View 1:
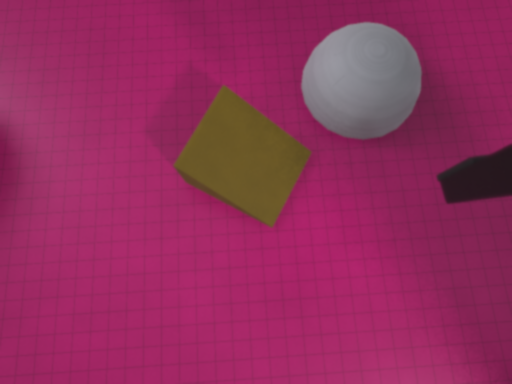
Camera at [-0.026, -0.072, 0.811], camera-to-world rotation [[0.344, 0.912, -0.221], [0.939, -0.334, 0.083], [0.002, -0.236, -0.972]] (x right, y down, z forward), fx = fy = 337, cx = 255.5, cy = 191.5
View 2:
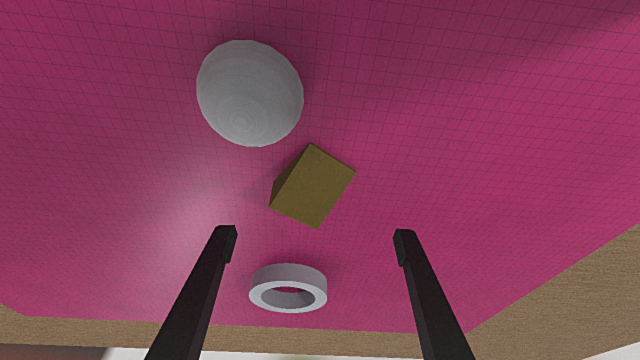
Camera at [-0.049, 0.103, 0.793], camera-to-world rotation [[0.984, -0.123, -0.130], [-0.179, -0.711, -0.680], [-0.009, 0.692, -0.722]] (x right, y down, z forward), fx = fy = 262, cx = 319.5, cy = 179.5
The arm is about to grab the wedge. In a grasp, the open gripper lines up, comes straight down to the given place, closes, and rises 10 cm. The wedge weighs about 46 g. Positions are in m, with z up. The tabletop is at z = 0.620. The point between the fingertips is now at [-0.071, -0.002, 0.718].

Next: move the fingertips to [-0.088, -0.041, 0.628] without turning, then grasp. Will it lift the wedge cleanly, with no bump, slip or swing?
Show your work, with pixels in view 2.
Open fingertips: [260, 169] and [351, 172]
Their height above the table: 0.008 m
Way in: clear.
The fingers overlap it by 0.014 m from their tips.
They meet a corner or a slope.
That's too steep for friction to hold.
Answer: No.

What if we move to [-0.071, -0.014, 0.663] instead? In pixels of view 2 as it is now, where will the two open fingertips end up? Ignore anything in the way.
[262, 172] and [377, 175]

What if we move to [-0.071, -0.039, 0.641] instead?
[278, 176] and [374, 179]

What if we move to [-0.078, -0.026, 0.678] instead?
[255, 201] and [370, 204]

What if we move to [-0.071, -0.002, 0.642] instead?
[262, 139] and [372, 142]

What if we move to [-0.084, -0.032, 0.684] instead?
[248, 215] and [364, 218]

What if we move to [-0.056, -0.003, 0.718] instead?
[267, 228] and [425, 231]

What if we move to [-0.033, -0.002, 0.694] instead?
[314, 186] and [458, 189]
